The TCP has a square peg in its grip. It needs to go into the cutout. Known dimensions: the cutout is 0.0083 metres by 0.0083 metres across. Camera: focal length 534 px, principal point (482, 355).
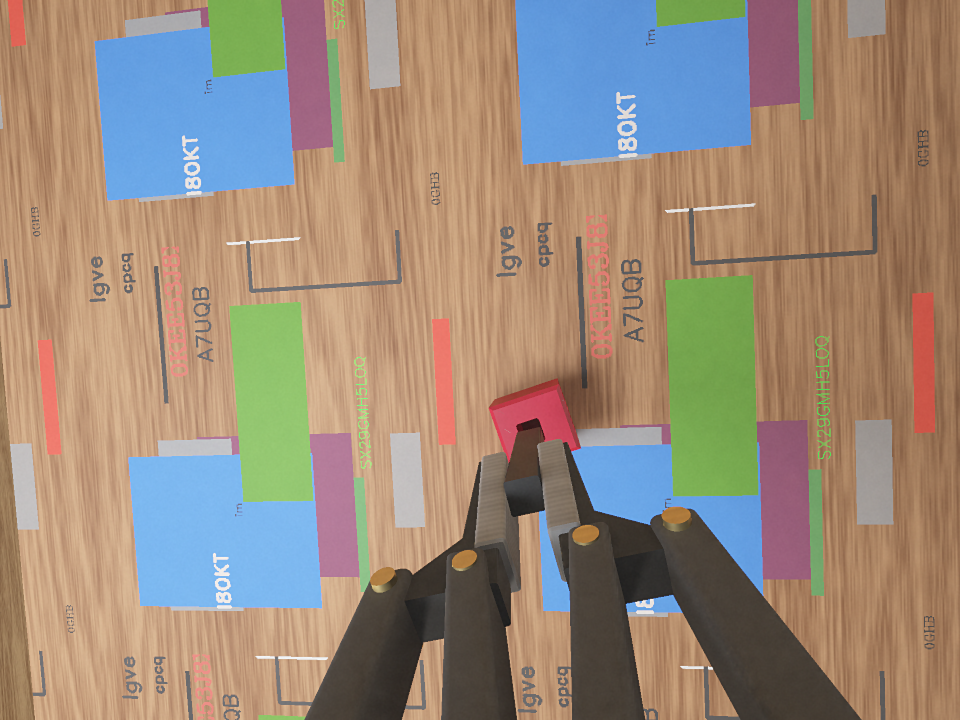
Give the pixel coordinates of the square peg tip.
(531, 441)
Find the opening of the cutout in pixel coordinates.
(530, 432)
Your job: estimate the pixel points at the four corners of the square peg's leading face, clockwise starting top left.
(515, 432), (540, 426), (546, 451), (522, 456)
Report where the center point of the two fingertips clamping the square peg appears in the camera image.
(527, 468)
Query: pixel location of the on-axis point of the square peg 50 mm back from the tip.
(525, 495)
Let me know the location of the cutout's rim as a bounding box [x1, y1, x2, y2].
[515, 417, 546, 447]
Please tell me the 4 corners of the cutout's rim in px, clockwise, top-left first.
(515, 424), (538, 417), (546, 440), (523, 447)
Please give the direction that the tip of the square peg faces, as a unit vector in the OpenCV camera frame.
[0.12, -0.06, 0.99]
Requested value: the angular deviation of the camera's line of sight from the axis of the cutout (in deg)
11°
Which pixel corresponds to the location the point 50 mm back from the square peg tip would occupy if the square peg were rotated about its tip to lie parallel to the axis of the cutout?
(525, 492)
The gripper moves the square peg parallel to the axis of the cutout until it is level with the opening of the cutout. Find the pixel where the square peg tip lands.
(533, 427)
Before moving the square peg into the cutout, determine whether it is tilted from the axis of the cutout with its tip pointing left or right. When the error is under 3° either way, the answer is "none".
none
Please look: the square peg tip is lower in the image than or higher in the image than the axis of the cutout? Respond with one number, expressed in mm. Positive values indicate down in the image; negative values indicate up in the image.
-1.7
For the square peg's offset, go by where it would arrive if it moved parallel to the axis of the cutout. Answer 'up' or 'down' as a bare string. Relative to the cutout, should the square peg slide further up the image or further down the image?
down
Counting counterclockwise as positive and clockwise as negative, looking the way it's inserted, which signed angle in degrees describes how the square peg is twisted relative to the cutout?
-5°
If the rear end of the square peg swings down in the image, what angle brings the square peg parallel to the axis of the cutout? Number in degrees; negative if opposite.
-1
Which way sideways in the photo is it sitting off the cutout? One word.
right
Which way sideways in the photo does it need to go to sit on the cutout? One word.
left
